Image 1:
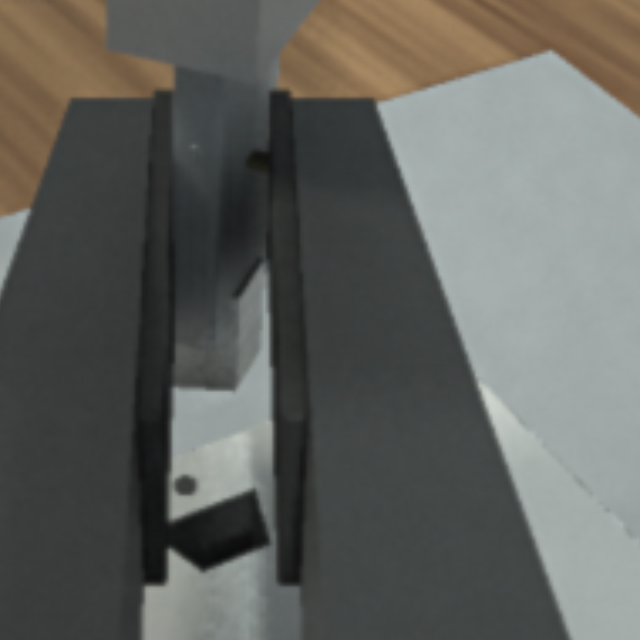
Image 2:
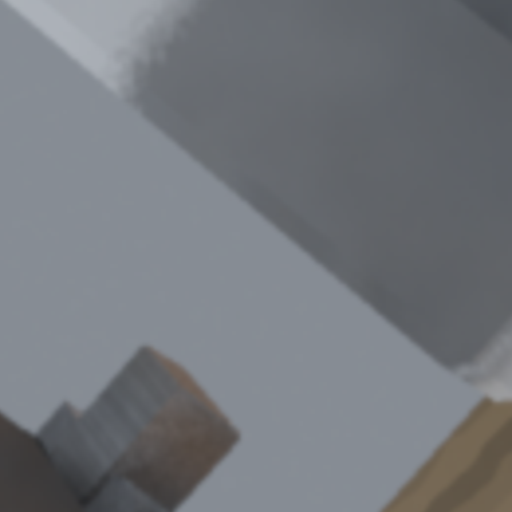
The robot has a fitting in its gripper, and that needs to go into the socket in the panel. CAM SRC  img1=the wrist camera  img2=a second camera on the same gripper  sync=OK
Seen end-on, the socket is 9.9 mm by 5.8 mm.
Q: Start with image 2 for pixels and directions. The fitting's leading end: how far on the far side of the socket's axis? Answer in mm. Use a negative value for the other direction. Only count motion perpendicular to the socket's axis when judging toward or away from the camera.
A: 8

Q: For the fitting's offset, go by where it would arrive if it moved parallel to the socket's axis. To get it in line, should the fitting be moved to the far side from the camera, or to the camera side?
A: To the camera side, 8 mm.

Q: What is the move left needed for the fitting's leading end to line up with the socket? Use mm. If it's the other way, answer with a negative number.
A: -3

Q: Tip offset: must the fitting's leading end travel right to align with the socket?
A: yes

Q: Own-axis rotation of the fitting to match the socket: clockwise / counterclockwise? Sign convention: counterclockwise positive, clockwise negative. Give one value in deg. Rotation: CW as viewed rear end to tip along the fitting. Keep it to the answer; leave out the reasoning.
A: -39

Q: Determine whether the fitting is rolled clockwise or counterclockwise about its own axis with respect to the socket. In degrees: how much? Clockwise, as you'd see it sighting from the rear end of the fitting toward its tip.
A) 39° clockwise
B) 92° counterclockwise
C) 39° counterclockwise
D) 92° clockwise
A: C
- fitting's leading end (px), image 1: (219, 364)
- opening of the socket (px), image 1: (218, 533)
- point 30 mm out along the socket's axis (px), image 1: (222, 245)
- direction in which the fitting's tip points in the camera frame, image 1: [-0.02, 0.84, 0.55]
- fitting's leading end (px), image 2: (187, 382)
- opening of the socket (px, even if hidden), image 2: (338, 271)
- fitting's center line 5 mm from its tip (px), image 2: (135, 441)
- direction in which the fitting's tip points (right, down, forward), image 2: [0.63, -0.72, -0.30]
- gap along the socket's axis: 11 mm
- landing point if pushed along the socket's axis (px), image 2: (306, 242)
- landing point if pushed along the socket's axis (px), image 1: (218, 462)
